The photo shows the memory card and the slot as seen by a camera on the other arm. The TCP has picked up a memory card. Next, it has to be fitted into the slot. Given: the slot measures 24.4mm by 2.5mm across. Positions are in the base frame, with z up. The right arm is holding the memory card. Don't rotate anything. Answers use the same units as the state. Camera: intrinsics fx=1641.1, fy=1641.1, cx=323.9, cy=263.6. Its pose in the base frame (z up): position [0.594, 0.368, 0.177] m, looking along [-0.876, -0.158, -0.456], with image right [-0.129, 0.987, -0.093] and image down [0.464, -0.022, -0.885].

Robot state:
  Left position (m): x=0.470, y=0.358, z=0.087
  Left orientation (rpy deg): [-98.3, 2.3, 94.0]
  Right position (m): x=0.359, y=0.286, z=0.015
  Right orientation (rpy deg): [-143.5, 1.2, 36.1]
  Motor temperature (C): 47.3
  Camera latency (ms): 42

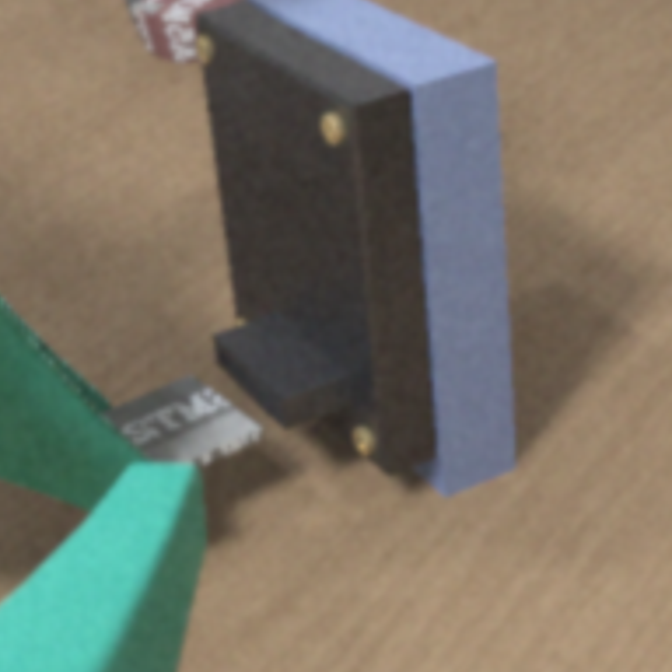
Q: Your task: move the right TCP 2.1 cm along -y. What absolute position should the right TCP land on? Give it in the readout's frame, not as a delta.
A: x=0.359, y=0.265, z=0.015
